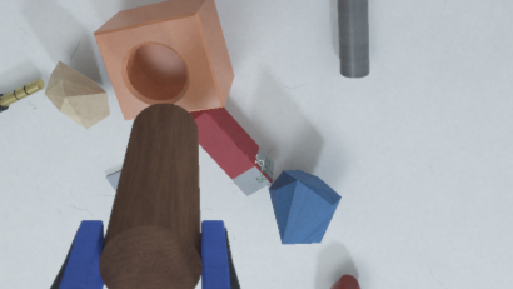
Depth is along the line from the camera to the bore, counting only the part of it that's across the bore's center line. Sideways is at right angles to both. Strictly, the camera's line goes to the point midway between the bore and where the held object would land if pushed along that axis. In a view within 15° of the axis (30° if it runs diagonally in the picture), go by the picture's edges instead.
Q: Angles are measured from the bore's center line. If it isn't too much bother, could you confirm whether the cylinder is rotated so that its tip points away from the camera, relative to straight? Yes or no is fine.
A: Yes
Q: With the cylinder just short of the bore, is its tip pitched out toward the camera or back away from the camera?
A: Back away from the camera
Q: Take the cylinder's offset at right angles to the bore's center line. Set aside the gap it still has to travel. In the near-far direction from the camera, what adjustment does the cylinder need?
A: Move it nearer the camera.
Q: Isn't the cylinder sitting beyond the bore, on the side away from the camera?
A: Yes
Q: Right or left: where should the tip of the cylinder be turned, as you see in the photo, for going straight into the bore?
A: right
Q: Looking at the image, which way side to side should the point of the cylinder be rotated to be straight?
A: Right
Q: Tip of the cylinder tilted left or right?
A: Left
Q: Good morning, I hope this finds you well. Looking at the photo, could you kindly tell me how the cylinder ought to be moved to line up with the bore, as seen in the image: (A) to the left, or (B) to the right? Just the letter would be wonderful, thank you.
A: A
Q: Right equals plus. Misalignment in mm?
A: 16.0 mm
